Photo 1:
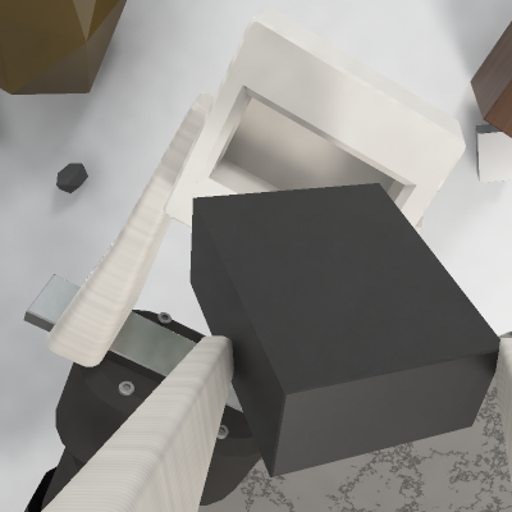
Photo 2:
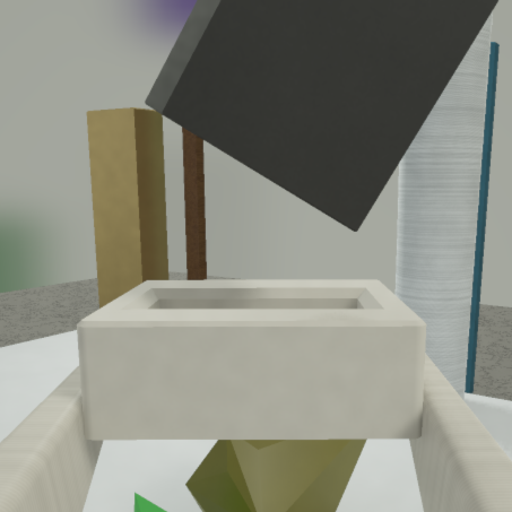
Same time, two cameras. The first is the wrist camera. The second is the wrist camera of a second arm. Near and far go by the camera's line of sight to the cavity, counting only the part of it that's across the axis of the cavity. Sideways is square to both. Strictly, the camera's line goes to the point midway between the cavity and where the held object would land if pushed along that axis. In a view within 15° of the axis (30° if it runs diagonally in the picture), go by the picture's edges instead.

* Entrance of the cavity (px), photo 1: [305, 184]
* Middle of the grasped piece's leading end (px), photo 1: [285, 231]
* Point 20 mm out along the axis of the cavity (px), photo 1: [295, 214]
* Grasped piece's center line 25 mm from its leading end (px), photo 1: [329, 307]
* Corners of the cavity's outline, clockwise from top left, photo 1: [247, 97], [405, 187], [358, 262], [206, 180]
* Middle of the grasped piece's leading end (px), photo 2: [250, 168]
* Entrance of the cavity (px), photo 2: [255, 297]
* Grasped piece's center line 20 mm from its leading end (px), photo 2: [307, 67]
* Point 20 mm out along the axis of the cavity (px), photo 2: [254, 191]
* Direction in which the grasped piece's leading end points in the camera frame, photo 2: [-0.51, 0.84, 0.19]
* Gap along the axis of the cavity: 24.0 mm
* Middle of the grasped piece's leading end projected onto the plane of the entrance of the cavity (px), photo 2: [252, 299]
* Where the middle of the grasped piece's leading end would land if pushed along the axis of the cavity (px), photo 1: [298, 192]

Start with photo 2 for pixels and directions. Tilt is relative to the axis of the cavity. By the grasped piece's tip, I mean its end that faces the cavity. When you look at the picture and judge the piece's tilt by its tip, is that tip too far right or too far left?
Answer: The tip is too far left.

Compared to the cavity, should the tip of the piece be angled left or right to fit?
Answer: Right.

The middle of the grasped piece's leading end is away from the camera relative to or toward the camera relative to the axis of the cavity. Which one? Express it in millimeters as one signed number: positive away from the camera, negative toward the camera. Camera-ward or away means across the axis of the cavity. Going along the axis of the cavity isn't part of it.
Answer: -2.7

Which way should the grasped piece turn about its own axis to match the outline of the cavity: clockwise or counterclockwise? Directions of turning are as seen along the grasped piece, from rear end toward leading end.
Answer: Clockwise

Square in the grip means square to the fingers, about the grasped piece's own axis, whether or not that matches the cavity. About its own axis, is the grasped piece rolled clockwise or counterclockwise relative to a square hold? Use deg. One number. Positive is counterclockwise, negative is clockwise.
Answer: -13

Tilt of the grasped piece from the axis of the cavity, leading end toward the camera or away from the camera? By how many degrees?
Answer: 2° away

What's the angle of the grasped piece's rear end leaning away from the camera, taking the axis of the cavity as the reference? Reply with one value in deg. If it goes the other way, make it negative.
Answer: -2

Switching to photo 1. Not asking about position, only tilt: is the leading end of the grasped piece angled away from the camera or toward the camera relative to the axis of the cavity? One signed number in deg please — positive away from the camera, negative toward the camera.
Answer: -7

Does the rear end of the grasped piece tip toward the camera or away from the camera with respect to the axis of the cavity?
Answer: Away

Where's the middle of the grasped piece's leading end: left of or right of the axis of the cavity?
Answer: Left
